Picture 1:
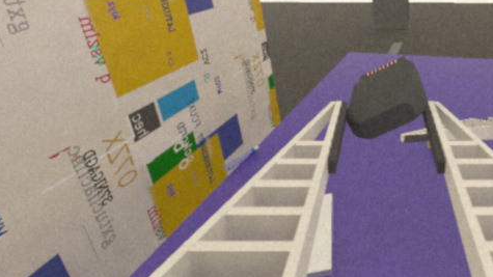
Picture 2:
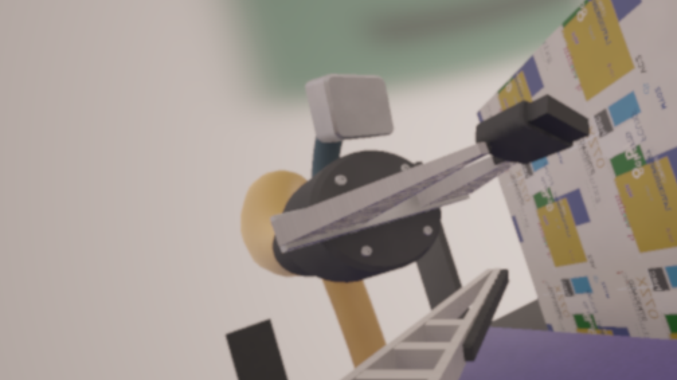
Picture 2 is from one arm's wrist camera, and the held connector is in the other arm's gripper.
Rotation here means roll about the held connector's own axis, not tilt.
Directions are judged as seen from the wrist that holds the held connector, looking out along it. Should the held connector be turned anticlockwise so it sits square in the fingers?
no
